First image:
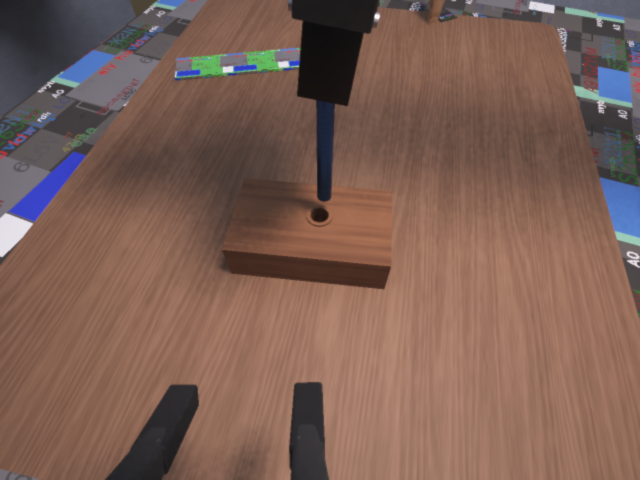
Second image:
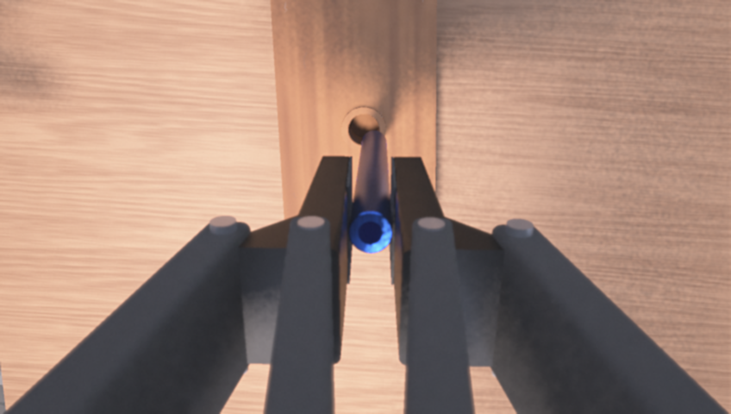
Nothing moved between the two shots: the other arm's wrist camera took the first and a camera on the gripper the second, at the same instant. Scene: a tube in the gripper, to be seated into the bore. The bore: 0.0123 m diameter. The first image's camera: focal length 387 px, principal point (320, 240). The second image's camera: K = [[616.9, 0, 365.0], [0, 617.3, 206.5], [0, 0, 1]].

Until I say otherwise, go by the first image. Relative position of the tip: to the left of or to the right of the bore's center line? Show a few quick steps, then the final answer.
Tip at (324, 196), bore at (319, 214)
Gap along the axis ≈ 14.6 mm
Pushed straight in, it lands at (324, 210)
Its miss has a component of 4.5 px to the right
Scale that way ≈ 1.48 px/mm
Offset = 4.5 / 1.48 = 3.0 mm
Answer: right
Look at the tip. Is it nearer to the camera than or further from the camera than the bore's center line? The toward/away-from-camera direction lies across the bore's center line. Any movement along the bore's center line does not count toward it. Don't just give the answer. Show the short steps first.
Tip at (324, 196), bore at (319, 214)
Gap along the axis ≈ 14.6 mm
Pushed straight in, it lands at (324, 210)
Its miss has a component of 4.4 px further from the camera
Scale that way ≈ 1.16 px/mm
Offset = 4.4 / 1.16 = 3.8 mm
Answer: further
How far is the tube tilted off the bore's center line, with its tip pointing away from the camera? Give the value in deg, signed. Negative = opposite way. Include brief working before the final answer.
Tip at (324, 196)
50 mm back along its center line: (325, 135)
If it were straight, that would be at (325, 135)
The difference has a component of 0.6 px nearer to the camera
At about 1.24 px/mm, that's 0.6 / 1.24 = 0.5 mm
Its rear end leans asin(0.5 / 50) = 1° that way, so its tip points further from the camera
Answer: 1
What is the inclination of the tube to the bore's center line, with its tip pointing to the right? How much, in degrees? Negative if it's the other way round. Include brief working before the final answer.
Tip at (324, 196)
50 mm back along its center line: (325, 135)
If it were straight, that would be at (325, 135)
The difference has a component of 0.1 px to the left
At about 1.85 px/mm, that's 0.1 / 1.85 = 0.1 mm
Its rear end leans asin(0.1 / 50) = 0° that way
Answer: 0
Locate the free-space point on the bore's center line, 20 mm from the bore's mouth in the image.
(319, 195)
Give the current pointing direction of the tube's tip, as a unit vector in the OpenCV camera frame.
[0.00, 0.56, 0.83]
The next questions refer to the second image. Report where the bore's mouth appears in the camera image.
(363, 129)
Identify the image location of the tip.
(374, 142)
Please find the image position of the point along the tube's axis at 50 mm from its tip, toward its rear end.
(372, 173)
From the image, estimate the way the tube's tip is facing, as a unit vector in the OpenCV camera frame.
[0.02, -0.28, 0.96]
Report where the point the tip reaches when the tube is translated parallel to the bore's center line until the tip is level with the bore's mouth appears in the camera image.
(374, 136)
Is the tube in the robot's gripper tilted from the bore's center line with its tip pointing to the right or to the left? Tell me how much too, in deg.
right, 1°
